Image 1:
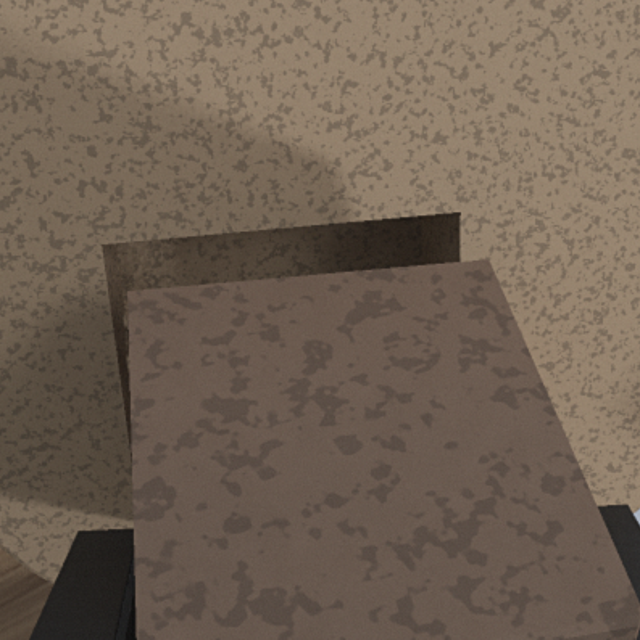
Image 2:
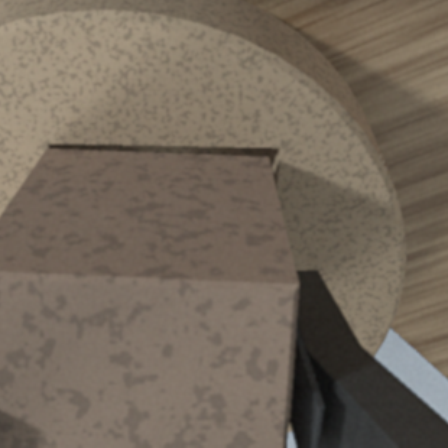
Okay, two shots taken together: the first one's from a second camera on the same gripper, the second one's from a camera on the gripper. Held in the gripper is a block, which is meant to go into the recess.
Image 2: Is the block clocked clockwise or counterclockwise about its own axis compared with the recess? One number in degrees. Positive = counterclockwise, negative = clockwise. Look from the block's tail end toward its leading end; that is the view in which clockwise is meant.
-1

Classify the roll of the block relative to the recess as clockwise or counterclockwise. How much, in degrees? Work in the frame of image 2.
clockwise, 1 degree

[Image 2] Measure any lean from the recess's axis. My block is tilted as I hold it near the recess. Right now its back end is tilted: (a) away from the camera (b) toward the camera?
b

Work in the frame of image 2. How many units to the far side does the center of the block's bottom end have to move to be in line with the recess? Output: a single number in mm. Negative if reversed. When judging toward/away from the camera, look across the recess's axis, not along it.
0

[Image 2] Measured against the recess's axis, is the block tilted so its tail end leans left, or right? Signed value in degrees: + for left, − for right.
1

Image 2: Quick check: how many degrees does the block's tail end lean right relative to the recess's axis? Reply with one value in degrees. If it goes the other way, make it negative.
-1

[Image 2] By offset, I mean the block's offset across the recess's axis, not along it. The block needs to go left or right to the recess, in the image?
Right

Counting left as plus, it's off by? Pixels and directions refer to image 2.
2 mm
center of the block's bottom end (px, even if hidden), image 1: (313, 399)
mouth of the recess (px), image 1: (296, 380)
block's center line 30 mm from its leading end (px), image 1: (351, 586)
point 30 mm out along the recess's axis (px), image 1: (328, 517)
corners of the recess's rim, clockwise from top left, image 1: (101, 244), (460, 211), (456, 492), (142, 538)
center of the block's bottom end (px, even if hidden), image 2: (155, 253)
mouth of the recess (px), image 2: (164, 239)
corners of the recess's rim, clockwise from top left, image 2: (47, 143), (280, 147), (267, 325), (63, 320)
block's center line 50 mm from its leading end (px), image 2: (130, 409)
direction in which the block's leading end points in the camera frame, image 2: [0.03, -0.24, 0.97]
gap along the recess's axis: 5 mm
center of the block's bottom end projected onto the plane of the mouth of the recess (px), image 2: (156, 238)
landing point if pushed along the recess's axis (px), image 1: (308, 380)
